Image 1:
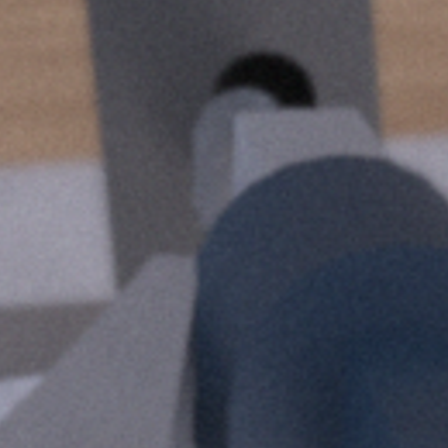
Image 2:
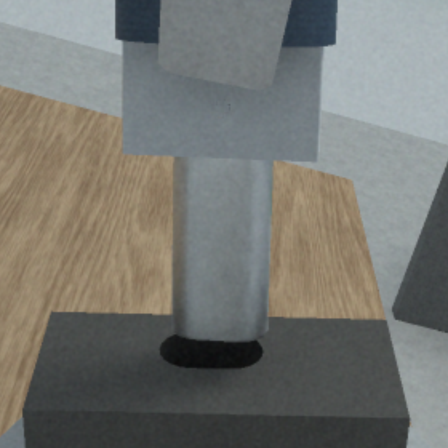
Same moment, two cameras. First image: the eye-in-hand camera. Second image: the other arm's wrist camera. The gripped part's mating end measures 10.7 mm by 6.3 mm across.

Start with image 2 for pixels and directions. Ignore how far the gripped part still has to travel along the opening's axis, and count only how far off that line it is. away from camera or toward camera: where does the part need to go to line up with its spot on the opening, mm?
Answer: away from camera, 1.9 mm

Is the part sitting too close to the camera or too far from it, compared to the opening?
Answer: Too close

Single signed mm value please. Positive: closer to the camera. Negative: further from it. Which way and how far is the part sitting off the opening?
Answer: 1.9

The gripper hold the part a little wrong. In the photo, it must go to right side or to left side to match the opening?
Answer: Left side

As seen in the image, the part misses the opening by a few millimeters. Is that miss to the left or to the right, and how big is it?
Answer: To the right, 0.9 mm

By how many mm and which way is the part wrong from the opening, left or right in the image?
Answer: 0.9 mm right

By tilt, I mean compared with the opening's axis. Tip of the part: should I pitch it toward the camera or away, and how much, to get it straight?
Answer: Away, 13.4°

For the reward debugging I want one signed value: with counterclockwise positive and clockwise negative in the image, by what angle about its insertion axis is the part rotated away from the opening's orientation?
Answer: -5.9°
